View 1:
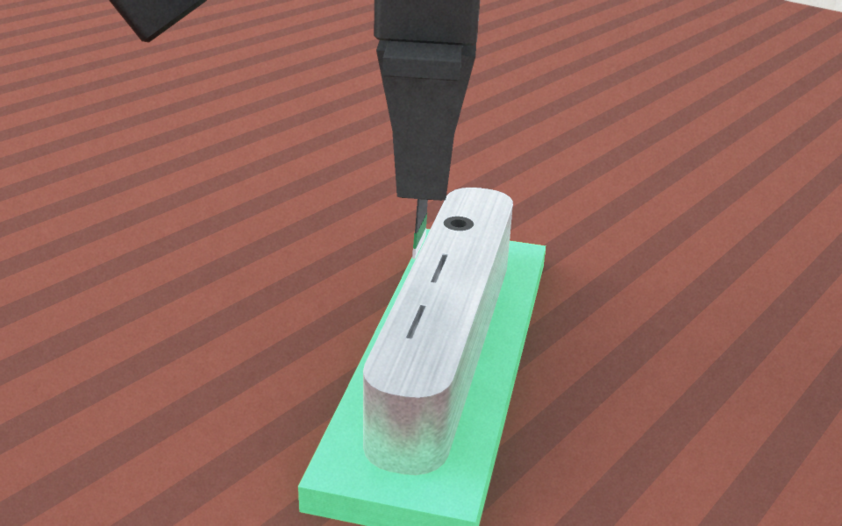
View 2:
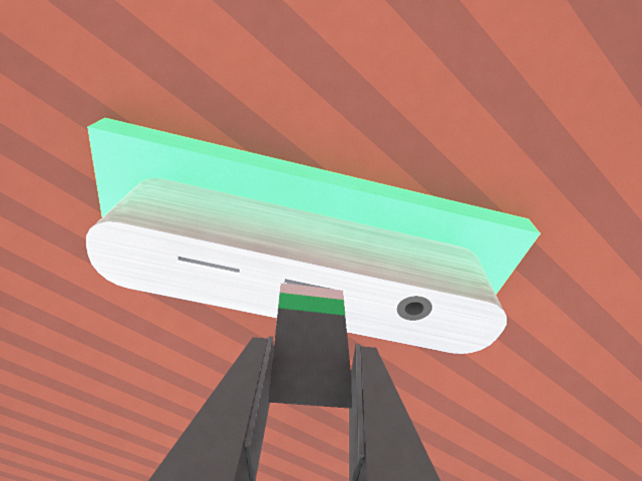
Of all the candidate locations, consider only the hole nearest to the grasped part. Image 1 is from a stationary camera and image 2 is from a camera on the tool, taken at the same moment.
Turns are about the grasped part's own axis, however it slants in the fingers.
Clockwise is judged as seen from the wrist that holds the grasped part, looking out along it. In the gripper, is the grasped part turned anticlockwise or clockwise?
Clockwise
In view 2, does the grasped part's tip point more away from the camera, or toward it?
Away
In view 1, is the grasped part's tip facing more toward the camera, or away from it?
Away
